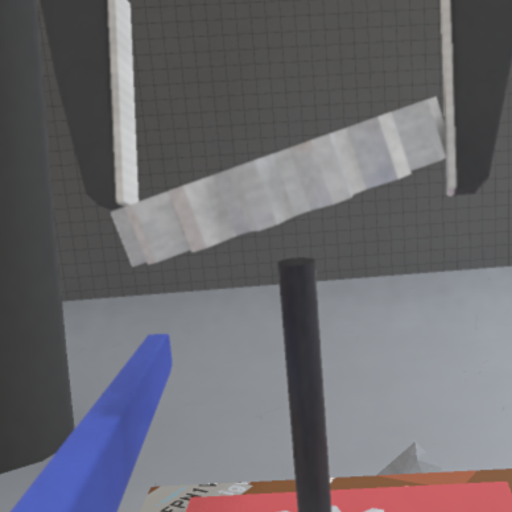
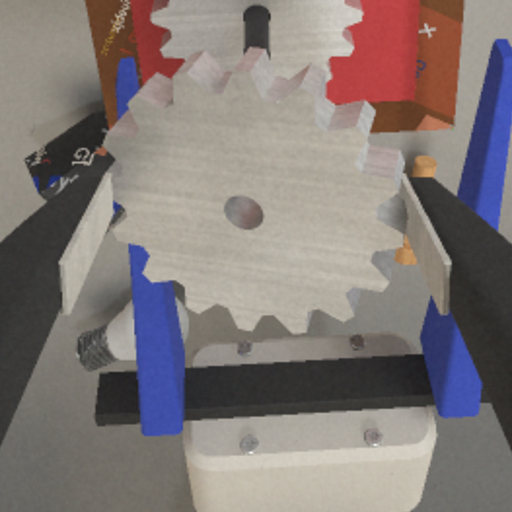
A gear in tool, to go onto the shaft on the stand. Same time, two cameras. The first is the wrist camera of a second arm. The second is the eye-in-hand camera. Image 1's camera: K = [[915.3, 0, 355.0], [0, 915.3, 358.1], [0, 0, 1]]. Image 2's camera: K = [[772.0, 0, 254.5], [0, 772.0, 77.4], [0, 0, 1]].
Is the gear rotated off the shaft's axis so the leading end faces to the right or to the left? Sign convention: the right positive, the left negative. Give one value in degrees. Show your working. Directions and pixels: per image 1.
Leading end at (292, 207)
10 mm back along its center line: (269, 141)
If it were straight, that would be at (287, 138)
The difference has a component of 18.4 px to the left
At about 6.85 px/mm, that's 18.4 / 6.85 = 2.7 mm
Its tail end leans asin(2.7 / 10) = 16° that way, so its leading end points to the right
Final answer: +16
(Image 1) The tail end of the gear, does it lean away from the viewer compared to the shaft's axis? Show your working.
If it were straight, the gear would be seen about 81° from end-on
It's seen about 87° from end-on
Its tail end leans 87 - 81 = 6° away from the viewer, so its leading end points toward the viewer
Final answer: yes
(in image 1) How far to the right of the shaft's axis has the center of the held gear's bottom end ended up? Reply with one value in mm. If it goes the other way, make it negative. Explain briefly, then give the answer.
Leading end at (292, 207), shaft at (296, 261)
Gap along the axis ≈ 8.4 mm
Pushed straight on, it lands at (296, 261)
Its miss has a component of 0.1 px to the right
Scale that way ≈ 6.58 px/mm
Offset = 0.1 / 6.58 = 0.0 mm
Final answer: 0.0
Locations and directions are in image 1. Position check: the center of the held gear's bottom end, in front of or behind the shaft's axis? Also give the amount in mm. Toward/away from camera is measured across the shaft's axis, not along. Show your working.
Image 1: leading end at (292, 207), shaft at (296, 261)
Image 2: leading end at (257, 184), shaft at (257, 153)
Let g be the gap along the axis, d the offset away from image 1's camera, and s the offset to the right in image 1
s ≈ 0.0 mm
In image 1 it looks 8.1 mm out along the axis: 0.98 g + 0.21 d = 8.1
In image 2 it looks 5.1 mm out along the axis: 0.59 g - 0.8 d - 0.1 s = 5.1
Solving: g = 8.3 mm, d = -0.2 mm
Final answer: in front, 0.2 mm
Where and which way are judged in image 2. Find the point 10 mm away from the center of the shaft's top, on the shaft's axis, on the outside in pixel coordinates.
(257, 188)
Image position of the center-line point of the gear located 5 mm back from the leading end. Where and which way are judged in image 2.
(249, 201)
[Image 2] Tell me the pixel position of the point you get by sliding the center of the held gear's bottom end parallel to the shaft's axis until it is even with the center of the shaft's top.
(257, 154)
